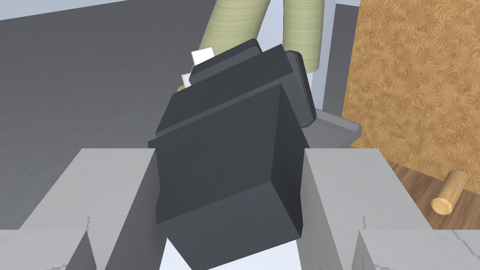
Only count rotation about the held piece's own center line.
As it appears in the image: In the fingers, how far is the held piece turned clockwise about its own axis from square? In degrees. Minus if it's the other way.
-25.4
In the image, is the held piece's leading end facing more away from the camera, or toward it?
Away
